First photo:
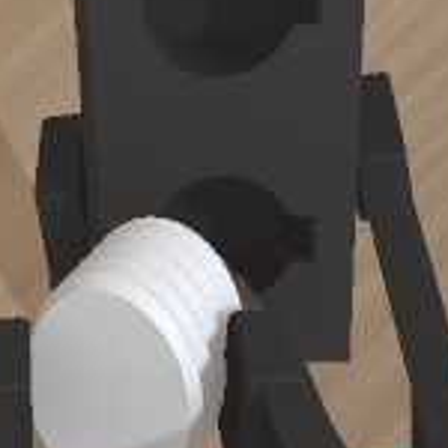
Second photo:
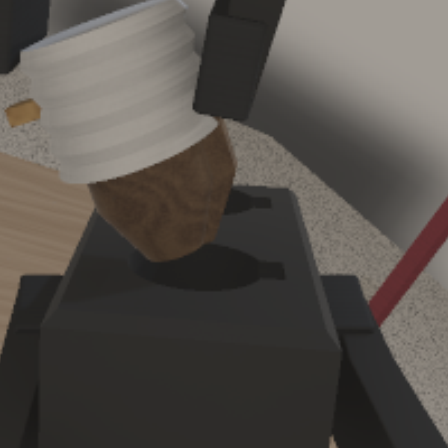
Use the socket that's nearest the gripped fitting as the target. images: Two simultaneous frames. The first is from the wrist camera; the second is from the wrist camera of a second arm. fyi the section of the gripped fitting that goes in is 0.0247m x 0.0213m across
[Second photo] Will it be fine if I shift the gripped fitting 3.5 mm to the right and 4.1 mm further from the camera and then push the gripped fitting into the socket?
No. Swing the gripped fitting's back end 21° to the right, pivoting on its leading end. Turn it 4° anticlockwise, as seen from its back end. Then make that move, and slide it straight in.
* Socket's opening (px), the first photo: [222, 241]
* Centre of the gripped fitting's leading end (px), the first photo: [203, 274]
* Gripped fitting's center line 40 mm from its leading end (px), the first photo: [105, 400]
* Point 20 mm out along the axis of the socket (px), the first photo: [227, 298]
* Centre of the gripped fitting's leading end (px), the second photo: [176, 248]
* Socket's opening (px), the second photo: [195, 264]
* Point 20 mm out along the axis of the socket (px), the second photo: [203, 154]
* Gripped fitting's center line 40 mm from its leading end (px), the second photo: [99, 22]
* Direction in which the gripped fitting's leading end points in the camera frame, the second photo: [0.33, 0.91, 0.26]
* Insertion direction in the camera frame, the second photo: [-0.04, 0.95, 0.32]
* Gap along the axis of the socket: 4.2 mm
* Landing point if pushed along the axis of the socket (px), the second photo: [174, 271]
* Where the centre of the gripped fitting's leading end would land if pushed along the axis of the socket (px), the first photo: [202, 263]
